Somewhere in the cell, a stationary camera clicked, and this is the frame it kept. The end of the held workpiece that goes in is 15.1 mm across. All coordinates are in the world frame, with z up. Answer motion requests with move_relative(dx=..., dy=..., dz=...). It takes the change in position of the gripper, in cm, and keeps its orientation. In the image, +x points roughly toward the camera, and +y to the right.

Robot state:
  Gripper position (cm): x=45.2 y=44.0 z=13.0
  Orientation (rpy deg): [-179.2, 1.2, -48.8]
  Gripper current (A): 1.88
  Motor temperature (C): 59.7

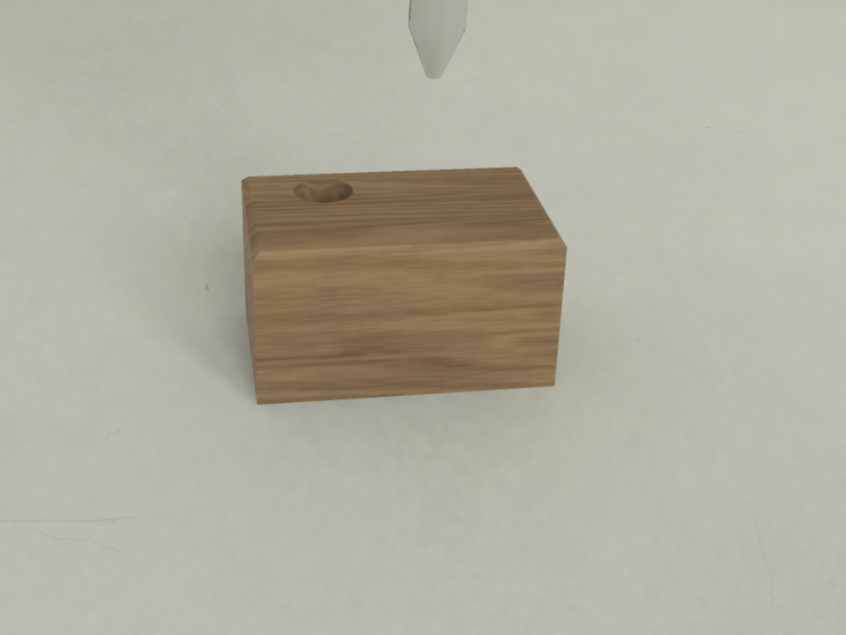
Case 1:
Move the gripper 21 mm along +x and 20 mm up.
move_relative(dx=2.1, dy=0.0, dz=2.0)
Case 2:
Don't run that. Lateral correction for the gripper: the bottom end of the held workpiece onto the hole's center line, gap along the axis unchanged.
move_relative(dx=1.4, dy=-2.7, dz=0.0)
